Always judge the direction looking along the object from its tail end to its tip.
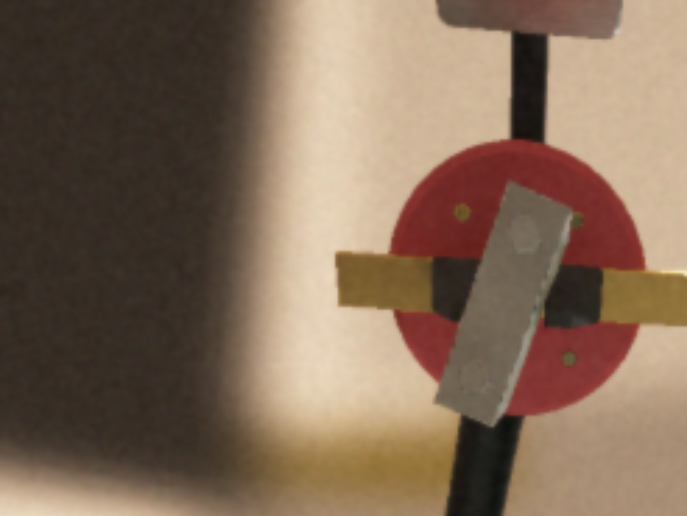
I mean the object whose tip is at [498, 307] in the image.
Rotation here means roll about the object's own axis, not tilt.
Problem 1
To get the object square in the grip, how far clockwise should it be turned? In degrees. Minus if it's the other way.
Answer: +19
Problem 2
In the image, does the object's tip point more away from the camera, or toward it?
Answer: toward
